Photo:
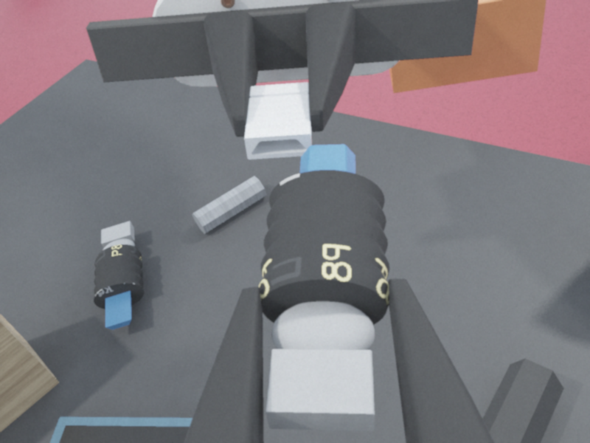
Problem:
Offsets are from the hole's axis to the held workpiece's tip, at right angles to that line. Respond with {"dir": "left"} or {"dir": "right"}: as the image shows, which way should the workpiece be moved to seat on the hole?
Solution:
{"dir": "left"}
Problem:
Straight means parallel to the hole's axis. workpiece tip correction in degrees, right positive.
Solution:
-3.4
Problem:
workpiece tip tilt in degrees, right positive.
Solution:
3.4
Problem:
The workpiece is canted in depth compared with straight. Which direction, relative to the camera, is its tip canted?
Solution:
Toward the camera
